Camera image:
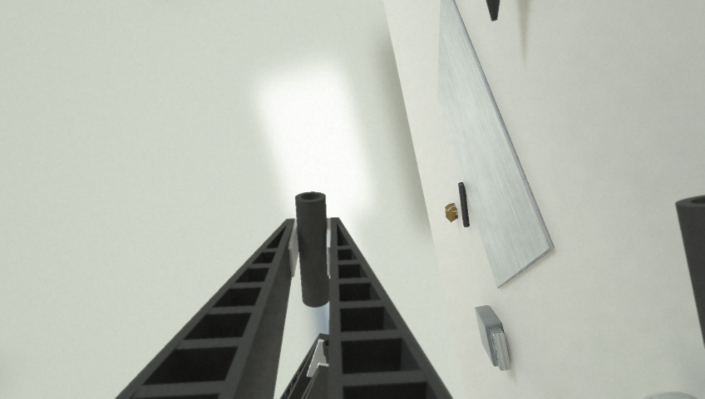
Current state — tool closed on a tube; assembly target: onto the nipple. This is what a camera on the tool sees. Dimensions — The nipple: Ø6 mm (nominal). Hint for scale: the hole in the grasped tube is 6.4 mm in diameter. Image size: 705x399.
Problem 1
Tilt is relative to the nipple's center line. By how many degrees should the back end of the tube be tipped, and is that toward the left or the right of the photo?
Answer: 10.8°, toward the left.
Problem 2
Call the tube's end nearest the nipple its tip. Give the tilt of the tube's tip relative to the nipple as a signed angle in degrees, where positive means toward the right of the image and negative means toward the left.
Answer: -10.8°
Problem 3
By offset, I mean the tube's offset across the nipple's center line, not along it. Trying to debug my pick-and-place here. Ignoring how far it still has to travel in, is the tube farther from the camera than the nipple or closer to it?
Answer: Farther
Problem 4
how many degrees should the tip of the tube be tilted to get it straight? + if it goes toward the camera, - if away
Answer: -3.4°
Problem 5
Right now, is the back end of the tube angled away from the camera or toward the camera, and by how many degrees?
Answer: Away from the camera, 3.4 degrees
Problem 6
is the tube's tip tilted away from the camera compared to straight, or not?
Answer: no
